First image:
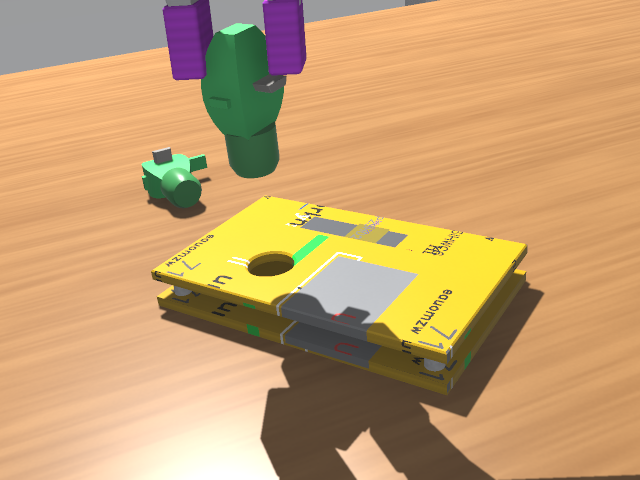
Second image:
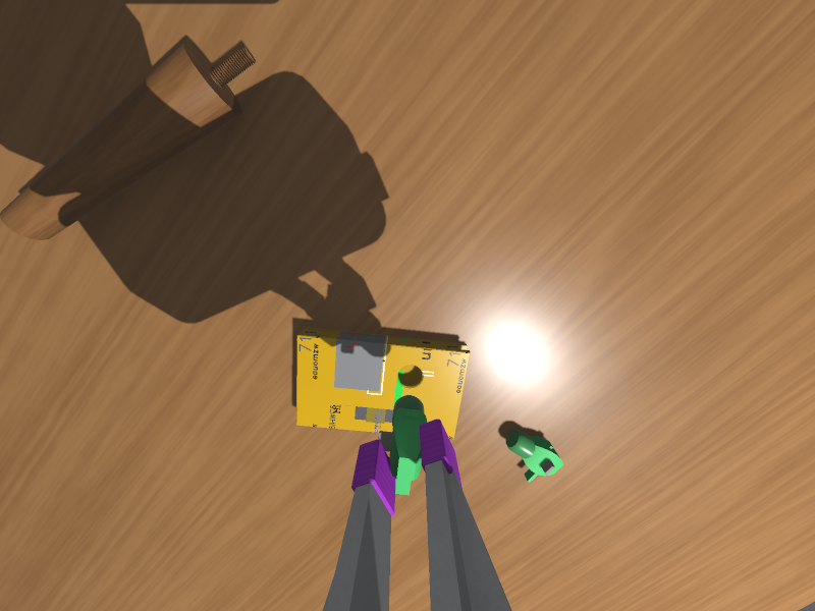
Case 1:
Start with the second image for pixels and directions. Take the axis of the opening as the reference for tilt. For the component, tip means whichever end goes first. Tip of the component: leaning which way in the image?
Right
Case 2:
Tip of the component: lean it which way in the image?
Left
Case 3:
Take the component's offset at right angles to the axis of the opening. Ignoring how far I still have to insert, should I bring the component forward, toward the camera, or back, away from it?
I should bring it back.
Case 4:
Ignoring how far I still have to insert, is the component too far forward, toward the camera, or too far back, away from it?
It's too far forward.
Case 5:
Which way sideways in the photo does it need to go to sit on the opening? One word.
right
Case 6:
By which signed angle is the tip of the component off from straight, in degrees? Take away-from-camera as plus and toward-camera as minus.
+3°
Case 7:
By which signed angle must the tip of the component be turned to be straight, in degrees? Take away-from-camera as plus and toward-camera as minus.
-3°
